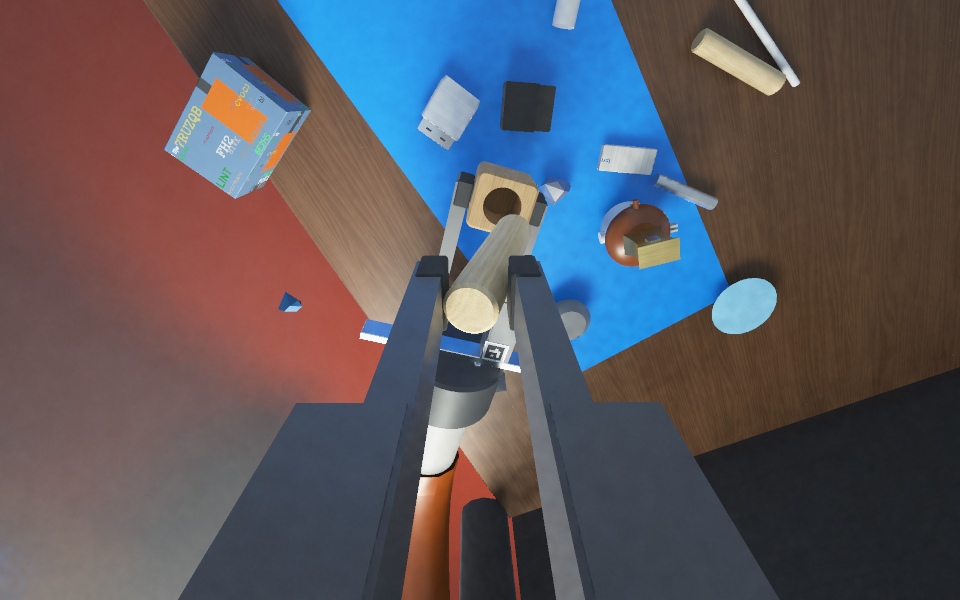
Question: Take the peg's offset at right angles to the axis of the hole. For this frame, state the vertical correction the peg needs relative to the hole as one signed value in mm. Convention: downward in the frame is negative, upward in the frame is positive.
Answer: +4.8 mm

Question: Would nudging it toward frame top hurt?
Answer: No

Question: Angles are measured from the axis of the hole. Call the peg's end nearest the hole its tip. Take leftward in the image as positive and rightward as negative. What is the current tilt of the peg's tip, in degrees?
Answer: -13.9°

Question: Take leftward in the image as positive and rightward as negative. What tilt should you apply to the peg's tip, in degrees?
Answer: 13.9°

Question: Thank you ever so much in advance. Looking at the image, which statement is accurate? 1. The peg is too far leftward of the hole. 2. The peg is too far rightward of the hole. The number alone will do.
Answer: 2

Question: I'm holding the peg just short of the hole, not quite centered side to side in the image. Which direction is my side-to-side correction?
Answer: Leftward.
